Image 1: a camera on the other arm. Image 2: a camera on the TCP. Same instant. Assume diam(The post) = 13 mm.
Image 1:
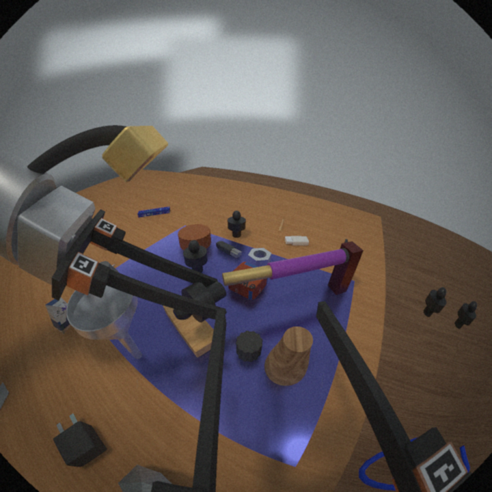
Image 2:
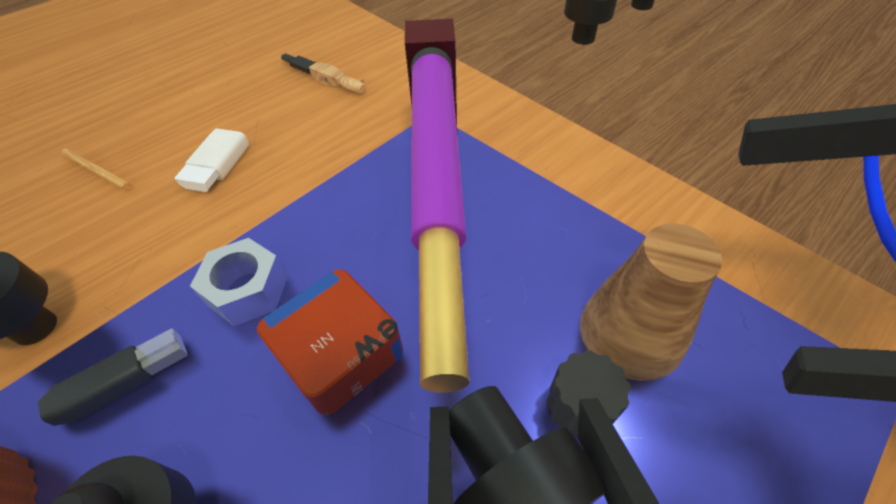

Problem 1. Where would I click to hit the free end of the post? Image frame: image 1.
(223, 279)

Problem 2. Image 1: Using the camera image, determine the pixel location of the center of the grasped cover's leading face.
(220, 289)

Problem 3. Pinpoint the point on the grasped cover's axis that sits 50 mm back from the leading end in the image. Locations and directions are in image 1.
(176, 314)

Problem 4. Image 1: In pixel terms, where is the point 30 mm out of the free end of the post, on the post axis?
(193, 284)

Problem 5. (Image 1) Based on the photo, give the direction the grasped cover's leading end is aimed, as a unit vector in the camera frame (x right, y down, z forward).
[0.72, -0.35, 0.60]

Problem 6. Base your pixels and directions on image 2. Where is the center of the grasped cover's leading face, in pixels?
(470, 405)

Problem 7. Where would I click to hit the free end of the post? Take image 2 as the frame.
(444, 383)

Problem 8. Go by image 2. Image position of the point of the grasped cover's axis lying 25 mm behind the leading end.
(525, 494)

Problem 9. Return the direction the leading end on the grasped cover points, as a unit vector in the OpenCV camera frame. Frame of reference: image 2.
[-0.50, -0.68, 0.54]

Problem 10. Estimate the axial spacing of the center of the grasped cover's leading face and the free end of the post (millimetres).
4.1 mm

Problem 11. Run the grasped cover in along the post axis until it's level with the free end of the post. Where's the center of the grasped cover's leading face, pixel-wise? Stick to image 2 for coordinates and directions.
(469, 390)

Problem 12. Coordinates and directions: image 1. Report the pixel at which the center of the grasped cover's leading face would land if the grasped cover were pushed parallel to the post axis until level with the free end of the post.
(225, 288)

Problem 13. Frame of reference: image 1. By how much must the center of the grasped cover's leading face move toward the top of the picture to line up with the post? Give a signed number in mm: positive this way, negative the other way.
8.8

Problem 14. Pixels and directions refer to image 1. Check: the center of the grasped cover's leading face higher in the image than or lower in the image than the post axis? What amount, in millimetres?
lower, 8.8 mm

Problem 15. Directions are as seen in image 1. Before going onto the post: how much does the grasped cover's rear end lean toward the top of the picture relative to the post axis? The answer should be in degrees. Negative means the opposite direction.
-17.9

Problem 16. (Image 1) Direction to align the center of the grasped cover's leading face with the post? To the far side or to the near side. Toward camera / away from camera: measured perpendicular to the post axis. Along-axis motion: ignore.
far side

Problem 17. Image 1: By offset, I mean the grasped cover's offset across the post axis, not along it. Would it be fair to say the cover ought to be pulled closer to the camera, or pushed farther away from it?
pushed

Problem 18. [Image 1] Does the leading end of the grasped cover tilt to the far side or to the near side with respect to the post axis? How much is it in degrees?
far side, 21.1°
